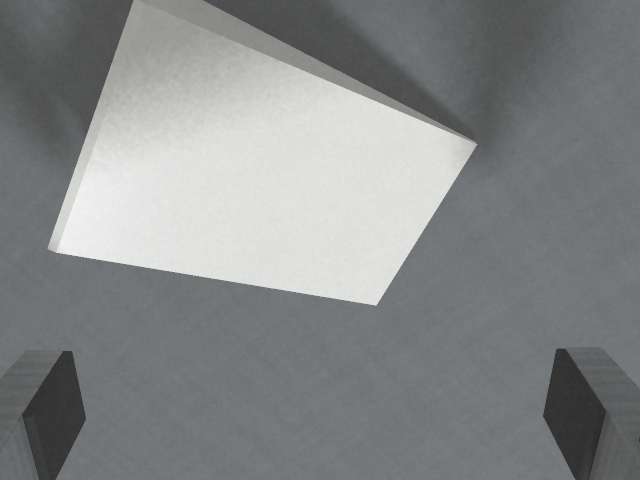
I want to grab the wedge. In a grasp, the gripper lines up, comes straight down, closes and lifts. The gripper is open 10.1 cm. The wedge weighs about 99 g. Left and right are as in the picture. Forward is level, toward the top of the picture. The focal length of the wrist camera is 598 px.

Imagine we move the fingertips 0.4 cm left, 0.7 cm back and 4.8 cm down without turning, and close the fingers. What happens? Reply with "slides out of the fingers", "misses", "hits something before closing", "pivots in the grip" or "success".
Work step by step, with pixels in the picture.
Open fingertips: (128, 301) and (473, 300)
Their height above the table: 0.7 cm
Way in: clear.
The fingers overlap it by 1.0 cm from their tips.
They meet a corner or a slope.
That's too steep for friction to hold.
Answer: slides out of the fingers
